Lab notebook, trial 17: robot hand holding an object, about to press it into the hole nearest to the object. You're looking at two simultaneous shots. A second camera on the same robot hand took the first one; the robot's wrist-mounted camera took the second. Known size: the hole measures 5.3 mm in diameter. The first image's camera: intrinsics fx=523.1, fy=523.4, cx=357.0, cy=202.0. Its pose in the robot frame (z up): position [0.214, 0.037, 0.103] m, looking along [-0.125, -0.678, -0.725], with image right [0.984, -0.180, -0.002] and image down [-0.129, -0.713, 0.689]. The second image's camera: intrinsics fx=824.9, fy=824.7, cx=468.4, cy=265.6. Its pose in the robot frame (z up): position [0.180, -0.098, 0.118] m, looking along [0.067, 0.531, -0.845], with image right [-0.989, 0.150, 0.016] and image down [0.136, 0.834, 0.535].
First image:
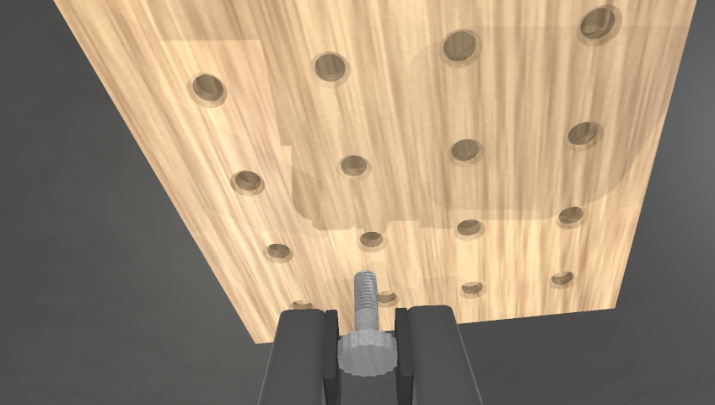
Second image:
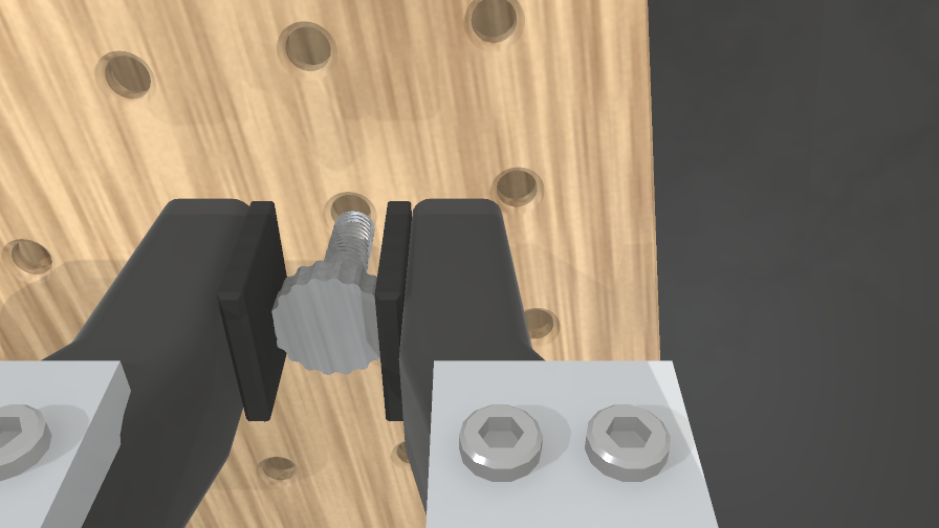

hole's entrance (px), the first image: x=371, y=242
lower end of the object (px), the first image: x=365, y=276
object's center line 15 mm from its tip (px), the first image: x=367, y=337
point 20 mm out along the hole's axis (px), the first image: x=373, y=317
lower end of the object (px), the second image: x=354, y=227
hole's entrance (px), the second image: x=350, y=215
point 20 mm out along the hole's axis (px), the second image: x=330, y=304
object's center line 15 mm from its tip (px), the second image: x=337, y=298
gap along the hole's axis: 7.7 mm
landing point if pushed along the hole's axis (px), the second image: x=360, y=197
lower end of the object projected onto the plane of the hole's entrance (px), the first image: x=364, y=250
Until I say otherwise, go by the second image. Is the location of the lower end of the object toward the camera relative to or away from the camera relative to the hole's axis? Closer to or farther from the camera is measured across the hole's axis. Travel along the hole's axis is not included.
toward
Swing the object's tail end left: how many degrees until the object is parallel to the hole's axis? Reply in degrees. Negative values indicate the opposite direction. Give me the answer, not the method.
-1
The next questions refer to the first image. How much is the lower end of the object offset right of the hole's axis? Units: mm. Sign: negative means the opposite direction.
-1.6
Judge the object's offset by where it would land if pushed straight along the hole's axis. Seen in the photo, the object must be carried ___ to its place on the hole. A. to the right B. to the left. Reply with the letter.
A
